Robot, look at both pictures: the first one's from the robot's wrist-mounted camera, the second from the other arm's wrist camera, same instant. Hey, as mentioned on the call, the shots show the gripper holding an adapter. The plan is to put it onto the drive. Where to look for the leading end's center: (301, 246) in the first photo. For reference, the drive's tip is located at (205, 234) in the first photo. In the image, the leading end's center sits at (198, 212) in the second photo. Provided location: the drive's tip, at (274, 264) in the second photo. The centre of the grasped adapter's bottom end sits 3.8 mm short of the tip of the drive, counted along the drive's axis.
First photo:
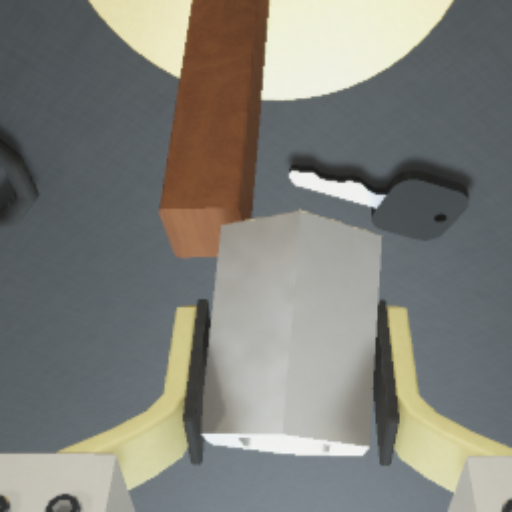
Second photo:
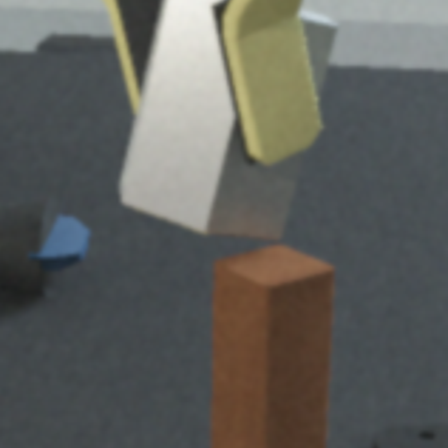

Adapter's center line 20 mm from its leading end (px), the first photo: (291, 372)
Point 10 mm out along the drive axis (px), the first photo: (199, 286)
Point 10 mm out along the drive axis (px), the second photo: (276, 196)
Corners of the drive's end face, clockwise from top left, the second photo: (211, 261), (279, 244), (338, 268), (268, 287)
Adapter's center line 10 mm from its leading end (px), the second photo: (215, 146)
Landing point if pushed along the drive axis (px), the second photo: (198, 237)
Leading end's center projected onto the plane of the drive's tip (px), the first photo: (302, 226)
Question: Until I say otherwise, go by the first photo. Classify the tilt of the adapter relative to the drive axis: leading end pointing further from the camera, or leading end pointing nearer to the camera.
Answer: Nearer
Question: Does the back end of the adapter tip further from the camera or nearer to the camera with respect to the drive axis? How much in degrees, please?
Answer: 14.7 degrees further
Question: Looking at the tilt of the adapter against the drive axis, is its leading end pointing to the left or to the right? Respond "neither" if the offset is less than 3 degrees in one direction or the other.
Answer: neither
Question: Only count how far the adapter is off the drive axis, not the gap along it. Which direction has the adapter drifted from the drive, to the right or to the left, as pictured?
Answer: It has drifted to the right.
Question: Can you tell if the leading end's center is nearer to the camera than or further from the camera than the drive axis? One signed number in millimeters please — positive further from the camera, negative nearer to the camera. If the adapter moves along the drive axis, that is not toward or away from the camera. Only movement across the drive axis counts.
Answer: -4.3
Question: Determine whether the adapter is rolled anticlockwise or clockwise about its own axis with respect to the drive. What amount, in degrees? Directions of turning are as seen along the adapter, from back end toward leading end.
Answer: 4.2 degrees clockwise
